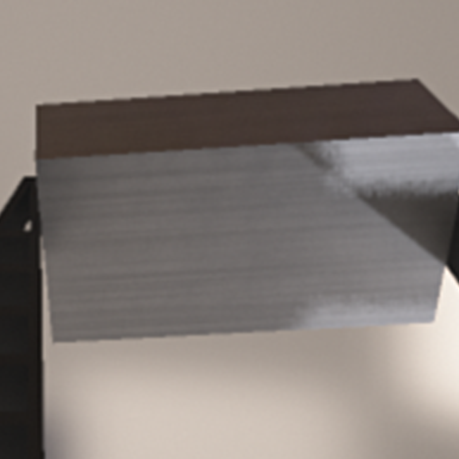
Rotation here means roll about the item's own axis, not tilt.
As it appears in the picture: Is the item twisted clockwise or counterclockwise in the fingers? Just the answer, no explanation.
Counterclockwise
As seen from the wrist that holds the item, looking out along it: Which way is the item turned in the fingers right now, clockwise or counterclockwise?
Counterclockwise
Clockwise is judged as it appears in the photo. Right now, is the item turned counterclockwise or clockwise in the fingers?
Counterclockwise
